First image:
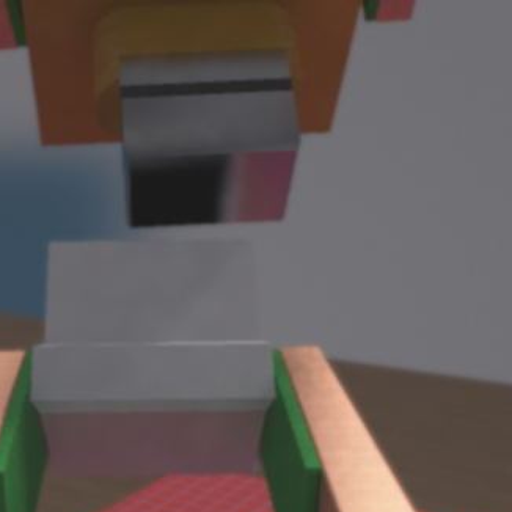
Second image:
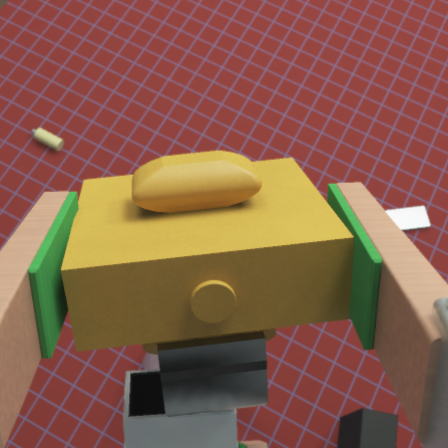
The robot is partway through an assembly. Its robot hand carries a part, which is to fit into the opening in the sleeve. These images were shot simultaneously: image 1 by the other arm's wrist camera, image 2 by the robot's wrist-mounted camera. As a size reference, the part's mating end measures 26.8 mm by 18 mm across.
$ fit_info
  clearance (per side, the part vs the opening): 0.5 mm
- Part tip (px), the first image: (210, 191)
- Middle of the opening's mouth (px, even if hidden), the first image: (151, 280)
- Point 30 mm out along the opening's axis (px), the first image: (149, 141)
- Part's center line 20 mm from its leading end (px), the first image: (199, 96)
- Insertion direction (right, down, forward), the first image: [0.00, 0.90, -0.44]
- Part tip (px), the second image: (213, 390)
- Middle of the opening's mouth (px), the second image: (178, 390)
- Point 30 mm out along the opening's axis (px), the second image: (173, 301)
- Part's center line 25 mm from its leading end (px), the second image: (206, 310)
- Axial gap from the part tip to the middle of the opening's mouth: 8.7 mm
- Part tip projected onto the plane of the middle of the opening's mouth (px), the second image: (214, 415)
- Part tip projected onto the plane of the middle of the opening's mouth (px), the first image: (212, 235)
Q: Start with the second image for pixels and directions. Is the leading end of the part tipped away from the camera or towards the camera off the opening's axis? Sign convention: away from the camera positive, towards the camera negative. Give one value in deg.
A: 0
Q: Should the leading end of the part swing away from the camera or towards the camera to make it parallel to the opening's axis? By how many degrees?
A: 0°
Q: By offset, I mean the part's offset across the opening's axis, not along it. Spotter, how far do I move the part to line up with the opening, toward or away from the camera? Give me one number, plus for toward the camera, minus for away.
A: -11.6 mm
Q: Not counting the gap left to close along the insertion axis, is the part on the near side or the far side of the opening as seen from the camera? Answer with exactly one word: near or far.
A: near
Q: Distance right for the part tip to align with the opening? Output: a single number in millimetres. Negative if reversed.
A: -10.1
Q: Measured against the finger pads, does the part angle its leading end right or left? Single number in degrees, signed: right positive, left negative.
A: 3
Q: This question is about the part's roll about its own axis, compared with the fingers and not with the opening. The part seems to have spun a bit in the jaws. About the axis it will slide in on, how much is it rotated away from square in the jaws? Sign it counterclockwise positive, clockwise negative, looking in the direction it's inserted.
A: 5°
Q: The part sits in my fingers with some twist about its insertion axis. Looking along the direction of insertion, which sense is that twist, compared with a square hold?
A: Counterclockwise
